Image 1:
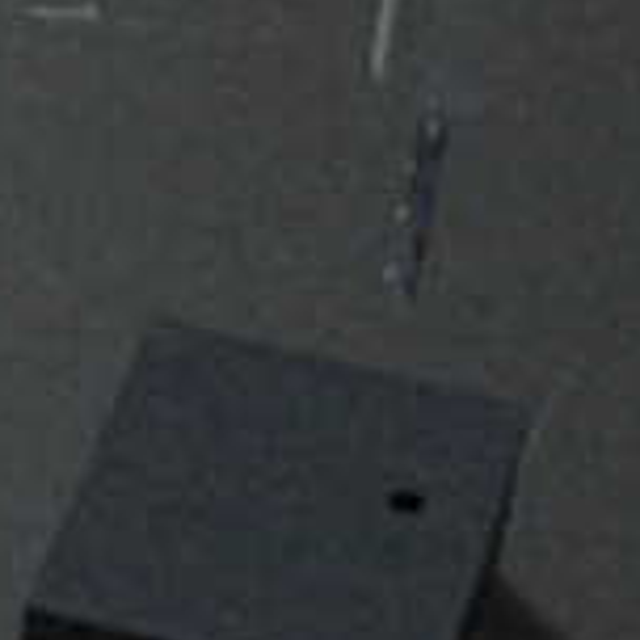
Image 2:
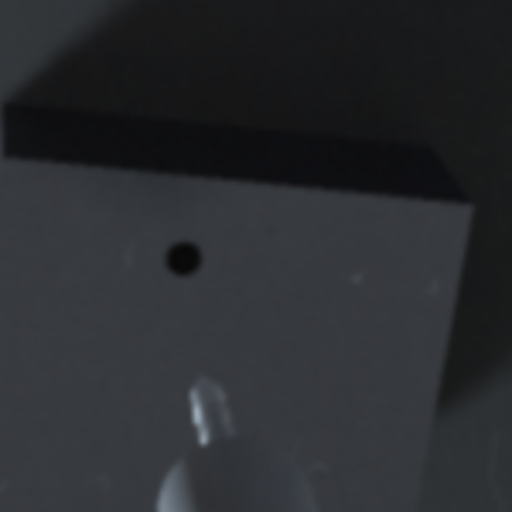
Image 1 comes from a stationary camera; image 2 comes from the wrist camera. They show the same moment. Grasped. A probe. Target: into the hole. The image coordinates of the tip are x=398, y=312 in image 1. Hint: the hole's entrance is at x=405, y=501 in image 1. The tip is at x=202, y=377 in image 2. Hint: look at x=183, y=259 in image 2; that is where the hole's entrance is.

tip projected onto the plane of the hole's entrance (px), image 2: x=182, y=294
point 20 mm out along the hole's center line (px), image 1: x=443, y=296

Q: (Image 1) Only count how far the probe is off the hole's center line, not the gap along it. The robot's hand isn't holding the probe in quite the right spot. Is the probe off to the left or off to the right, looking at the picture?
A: It's off to the left.

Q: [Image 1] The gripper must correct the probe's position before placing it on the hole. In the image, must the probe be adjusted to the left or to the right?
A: To the right
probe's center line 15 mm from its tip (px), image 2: x=224, y=461
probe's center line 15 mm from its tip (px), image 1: x=427, y=149
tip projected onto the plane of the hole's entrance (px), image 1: x=366, y=494

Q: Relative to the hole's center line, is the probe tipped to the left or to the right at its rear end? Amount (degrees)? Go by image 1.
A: 0 degrees

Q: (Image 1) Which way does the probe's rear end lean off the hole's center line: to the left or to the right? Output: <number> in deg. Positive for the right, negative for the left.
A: 0
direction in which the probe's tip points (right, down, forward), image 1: [-0.11, 0.75, 0.65]
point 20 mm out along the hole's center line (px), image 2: x=206, y=349
